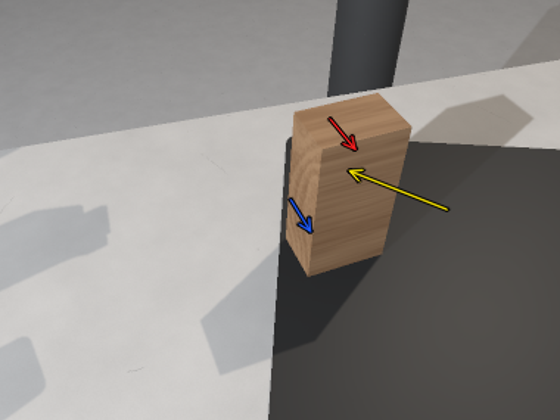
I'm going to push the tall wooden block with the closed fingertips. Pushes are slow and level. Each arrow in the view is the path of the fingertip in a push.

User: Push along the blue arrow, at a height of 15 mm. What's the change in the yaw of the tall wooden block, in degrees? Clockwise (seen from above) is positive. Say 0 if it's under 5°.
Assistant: -24
